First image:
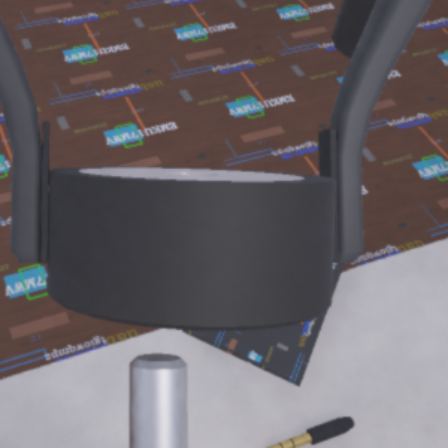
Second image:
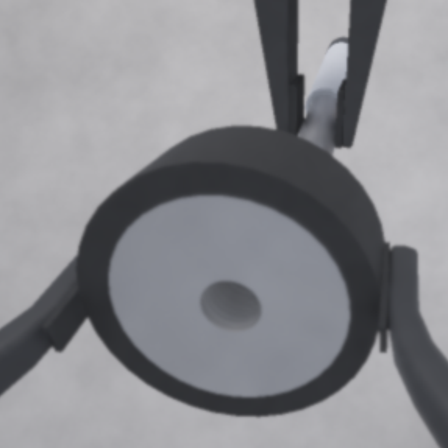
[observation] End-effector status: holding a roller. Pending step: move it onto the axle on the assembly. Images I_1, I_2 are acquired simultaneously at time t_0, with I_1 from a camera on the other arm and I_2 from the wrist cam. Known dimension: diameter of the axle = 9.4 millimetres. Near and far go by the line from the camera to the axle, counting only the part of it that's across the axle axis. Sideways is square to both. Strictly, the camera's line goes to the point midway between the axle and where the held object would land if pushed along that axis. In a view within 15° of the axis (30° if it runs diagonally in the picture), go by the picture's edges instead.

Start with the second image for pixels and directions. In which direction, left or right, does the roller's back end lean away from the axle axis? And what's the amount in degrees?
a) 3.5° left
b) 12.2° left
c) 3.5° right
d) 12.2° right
a
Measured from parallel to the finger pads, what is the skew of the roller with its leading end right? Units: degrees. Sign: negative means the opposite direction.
0.5
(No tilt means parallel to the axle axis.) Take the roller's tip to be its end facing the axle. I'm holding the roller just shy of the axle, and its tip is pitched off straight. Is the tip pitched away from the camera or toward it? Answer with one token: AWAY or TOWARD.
AWAY
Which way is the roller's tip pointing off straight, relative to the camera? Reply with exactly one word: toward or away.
away
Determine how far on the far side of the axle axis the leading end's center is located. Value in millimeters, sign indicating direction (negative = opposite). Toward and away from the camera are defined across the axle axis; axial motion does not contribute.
6.2
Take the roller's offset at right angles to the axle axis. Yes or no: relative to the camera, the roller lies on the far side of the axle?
Yes
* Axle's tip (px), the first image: x=158, y=357
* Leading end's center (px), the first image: x=186, y=294
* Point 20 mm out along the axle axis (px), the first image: x=157, y=233
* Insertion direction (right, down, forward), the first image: [0.00, 0.99, -0.10]
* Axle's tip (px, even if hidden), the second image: x=296, y=204
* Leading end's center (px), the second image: x=262, y=248
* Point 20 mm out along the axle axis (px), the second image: x=278, y=261
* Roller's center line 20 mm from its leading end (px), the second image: x=232, y=304
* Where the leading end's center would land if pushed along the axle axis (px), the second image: x=271, y=222
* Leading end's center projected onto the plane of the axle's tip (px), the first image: x=186, y=352
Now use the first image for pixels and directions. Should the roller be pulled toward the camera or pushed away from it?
pulled
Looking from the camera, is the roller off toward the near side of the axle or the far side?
Far side
